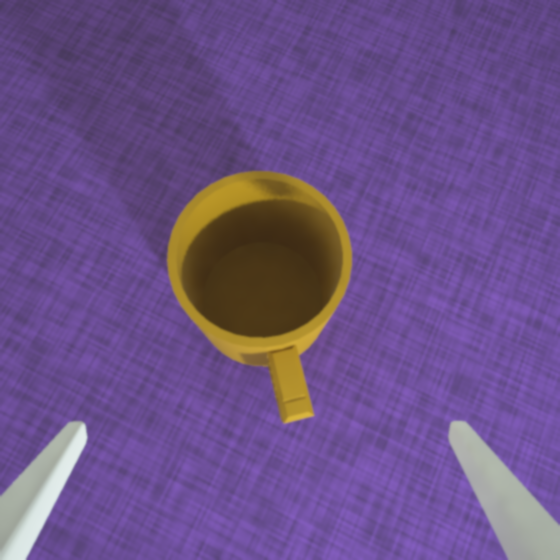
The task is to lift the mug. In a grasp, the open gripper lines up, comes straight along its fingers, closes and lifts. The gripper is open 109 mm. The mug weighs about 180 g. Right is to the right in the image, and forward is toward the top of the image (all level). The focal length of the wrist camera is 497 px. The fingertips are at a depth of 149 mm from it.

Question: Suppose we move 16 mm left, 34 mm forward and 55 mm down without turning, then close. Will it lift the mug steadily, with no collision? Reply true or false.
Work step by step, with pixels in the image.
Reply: Open fingertips: (102, 341) and (360, 341)
Their height above the table: 53 mm
Way in: clear.
The fingers overlap it by 23 mm from their tips.
Width at the pads: 19 mm
Once gripped, the pads press on it head-on.
Weight: about 180 g
Center of mass: (264, 297)
The pads can hold that.
Answer: true

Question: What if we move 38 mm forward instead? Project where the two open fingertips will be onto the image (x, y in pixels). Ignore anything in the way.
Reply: (97, 305) and (439, 306)

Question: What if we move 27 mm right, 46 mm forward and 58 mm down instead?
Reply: (207, 314) and (455, 314)

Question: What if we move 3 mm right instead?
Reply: (95, 431) and (458, 430)

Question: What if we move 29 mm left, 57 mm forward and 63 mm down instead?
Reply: (84, 292) and (326, 293)
